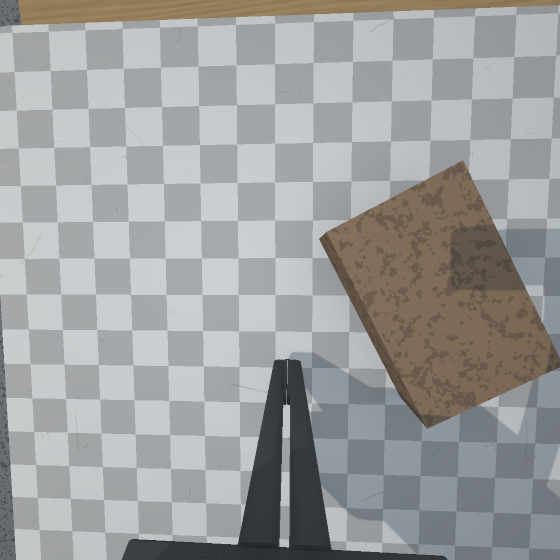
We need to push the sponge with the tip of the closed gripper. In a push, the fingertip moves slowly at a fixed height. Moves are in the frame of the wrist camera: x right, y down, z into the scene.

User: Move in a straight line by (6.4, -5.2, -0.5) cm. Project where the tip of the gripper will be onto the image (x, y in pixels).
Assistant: (417, 262)

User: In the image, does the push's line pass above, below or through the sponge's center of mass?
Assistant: Above it

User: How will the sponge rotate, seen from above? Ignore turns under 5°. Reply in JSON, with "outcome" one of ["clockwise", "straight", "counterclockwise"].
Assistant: {"outcome": "clockwise"}
